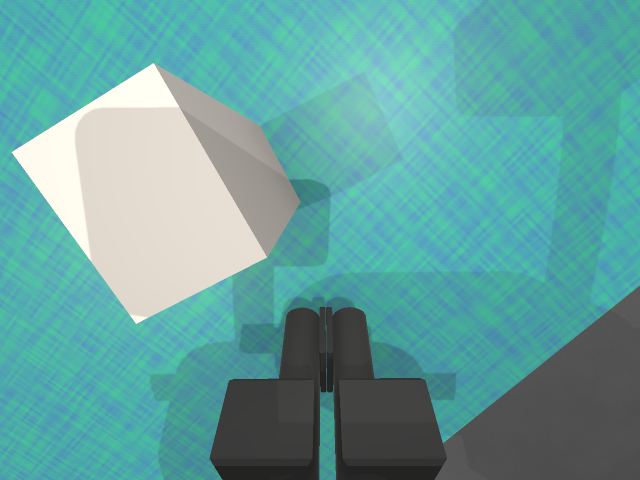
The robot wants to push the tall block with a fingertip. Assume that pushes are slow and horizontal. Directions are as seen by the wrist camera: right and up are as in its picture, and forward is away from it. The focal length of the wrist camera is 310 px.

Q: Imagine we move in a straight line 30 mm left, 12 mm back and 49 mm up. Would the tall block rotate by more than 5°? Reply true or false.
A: true
